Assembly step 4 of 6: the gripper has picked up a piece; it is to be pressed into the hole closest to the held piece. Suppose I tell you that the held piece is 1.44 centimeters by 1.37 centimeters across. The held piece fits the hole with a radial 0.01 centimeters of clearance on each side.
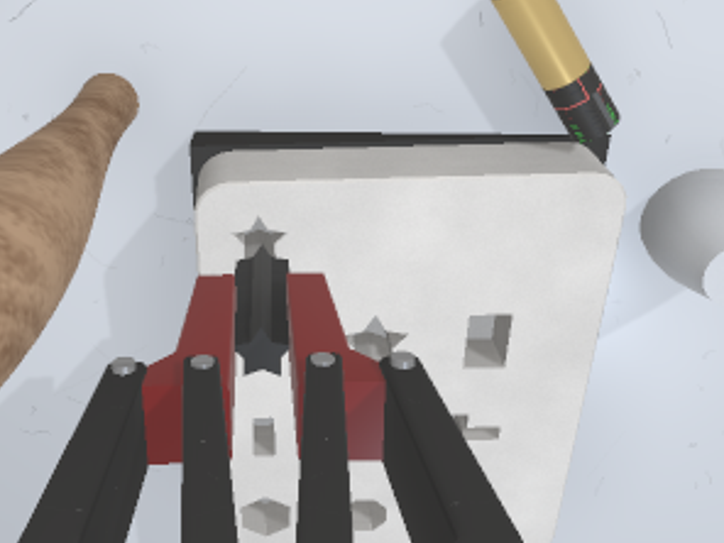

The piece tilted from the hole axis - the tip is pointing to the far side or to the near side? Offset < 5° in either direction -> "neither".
neither

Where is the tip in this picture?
[262, 267]

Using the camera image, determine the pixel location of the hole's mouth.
[259, 241]

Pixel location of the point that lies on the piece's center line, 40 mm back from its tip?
[261, 352]

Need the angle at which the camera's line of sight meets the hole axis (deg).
29°

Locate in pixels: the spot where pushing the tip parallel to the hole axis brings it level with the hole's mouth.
[261, 240]

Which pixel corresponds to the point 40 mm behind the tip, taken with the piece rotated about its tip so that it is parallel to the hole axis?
[265, 356]

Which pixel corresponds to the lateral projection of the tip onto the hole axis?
[259, 269]
